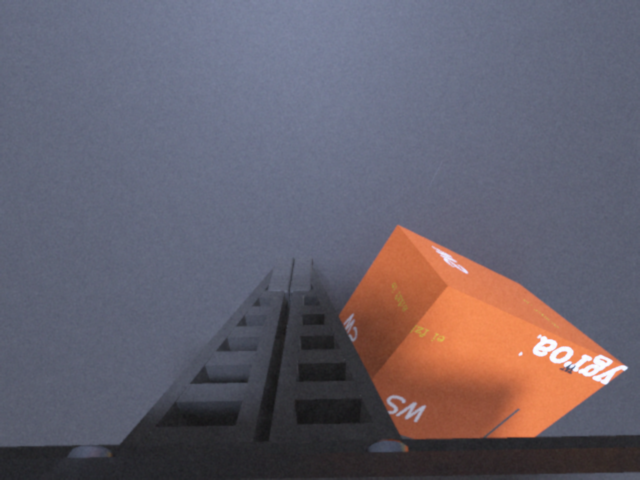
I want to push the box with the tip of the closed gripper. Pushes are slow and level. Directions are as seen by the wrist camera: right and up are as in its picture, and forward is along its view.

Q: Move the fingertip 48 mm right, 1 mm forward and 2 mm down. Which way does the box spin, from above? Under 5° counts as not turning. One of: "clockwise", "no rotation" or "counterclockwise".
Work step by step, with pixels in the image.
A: The push goes from (295, 269) to (421, 274).
In the image, it goes mostly right.
The center of mass is at (445, 339). Projected to the push's height, it's at (437, 326).
The push's line passes above the center of mass.
Pushing right, above the center of mass, turns it clockwise.
Answer: clockwise

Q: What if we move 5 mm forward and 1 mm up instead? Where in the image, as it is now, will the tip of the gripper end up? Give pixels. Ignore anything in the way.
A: (295, 265)

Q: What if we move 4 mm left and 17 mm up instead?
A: (284, 223)
